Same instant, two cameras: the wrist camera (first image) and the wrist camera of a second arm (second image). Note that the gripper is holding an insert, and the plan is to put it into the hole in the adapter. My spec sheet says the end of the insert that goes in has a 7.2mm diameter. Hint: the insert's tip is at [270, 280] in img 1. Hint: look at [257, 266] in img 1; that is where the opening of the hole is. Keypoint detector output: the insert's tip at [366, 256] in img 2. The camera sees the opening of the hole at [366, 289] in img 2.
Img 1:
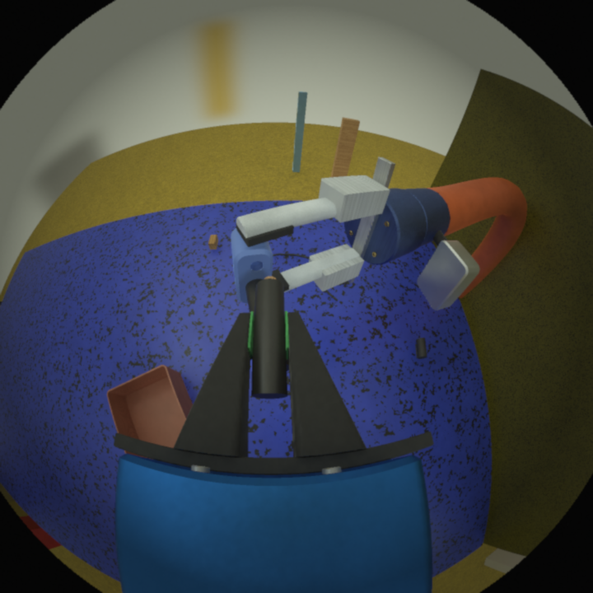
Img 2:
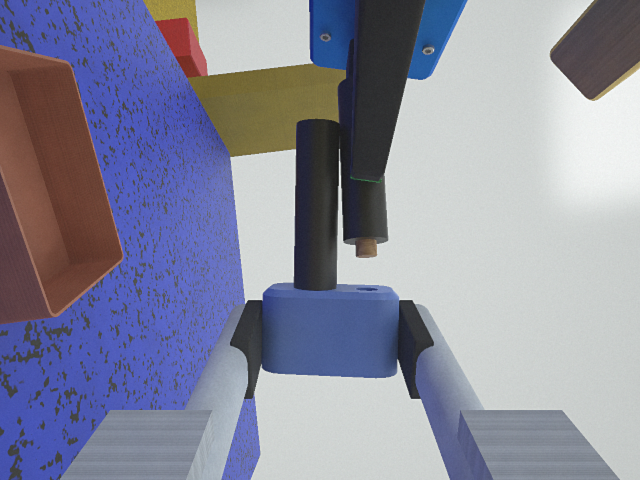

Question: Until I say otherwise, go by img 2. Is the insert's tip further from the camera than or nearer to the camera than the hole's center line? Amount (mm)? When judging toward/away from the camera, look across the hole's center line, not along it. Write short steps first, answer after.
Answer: Img 2: leading end at [366, 256], hole at [366, 289]
Img 1: leading end at [270, 280], hole at [257, 266]
Let g be the gap along the axis, d the offset away from img 2's camera, and s the offset to the right in img 2
s ≈ -0.3 mm
In img 2 it looks 10.8 mm out along the axis: 0.99 g + 0.14 d = 10.8
In img 1 it looks 5.3 mm across the axis (right is positive): -0.98 d + 0.21 s = 5.3
Solving: g = 11.7 mm, d = -5.5 mm
=> Nearer, 5.5 mm

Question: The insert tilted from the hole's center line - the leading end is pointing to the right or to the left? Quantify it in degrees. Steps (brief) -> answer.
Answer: Leading end at [366, 256]
20 mm back along its center line: [363, 198]
If it were straight, that would be at [367, 196]
The difference has a component of 4.2 px to the left
At about 2.97 px/mm, that's 4.2 / 2.97 = 1.4 mm
Its back end leans asin(1.4 / 20) = 4° that way, so its leading end points to the right
=> Right, 4°

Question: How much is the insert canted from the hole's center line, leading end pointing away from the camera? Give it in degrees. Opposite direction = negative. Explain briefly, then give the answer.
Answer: If it were straight, the insert would be seen about 86° from end-on
It's seen about 99° from end-on
Its back end leans 99 - 86 = 13° further from the camera, so its leading end points nearer to the camera
=> -13
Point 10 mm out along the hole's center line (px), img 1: [259, 278]
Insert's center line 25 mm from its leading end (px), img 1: [269, 319]
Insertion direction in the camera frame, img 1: [-0.26, -0.77, 0.58]
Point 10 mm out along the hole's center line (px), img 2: [367, 260]
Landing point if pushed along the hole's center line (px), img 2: [365, 291]
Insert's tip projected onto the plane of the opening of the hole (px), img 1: [266, 266]

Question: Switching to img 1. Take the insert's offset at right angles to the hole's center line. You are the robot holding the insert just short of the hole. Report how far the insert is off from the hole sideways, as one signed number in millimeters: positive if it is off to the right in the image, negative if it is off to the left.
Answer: +5.3 mm

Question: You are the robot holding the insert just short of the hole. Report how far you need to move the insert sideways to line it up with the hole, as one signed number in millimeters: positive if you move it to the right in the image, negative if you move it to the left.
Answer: -5.3 mm
